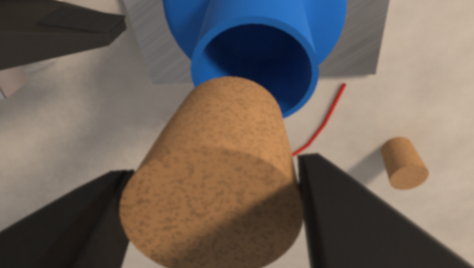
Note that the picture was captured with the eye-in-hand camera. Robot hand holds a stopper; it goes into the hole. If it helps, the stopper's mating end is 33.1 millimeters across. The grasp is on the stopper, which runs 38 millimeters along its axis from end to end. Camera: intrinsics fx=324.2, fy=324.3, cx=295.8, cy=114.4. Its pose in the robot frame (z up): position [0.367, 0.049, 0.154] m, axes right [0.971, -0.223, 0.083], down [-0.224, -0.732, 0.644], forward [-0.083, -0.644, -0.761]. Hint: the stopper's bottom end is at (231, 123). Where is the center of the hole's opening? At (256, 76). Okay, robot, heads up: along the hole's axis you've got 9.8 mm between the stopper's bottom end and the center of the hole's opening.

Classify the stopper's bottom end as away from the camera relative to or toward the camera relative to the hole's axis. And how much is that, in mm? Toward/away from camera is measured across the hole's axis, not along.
away, 11 mm

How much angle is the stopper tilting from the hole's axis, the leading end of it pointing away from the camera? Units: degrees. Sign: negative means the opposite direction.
+11.1

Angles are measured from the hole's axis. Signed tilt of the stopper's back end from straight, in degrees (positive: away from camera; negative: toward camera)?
-11.1°

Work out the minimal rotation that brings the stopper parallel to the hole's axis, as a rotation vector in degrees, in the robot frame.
[11, -3, 0]

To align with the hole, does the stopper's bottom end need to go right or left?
right

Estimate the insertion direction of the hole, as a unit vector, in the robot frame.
[0.00, 0.00, -1.00]

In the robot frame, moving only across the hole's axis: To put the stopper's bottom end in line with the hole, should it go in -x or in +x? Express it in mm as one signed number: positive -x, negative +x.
-10

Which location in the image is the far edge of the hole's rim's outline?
(252, 118)

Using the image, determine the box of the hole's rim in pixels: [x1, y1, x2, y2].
[198, 23, 311, 119]

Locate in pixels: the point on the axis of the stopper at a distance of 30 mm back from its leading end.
(219, 193)

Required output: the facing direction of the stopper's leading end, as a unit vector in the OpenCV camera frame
[-0.09, -0.48, 0.87]

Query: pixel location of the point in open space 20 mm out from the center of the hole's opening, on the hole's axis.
(255, 119)

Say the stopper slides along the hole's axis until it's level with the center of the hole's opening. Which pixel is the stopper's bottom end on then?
(234, 103)
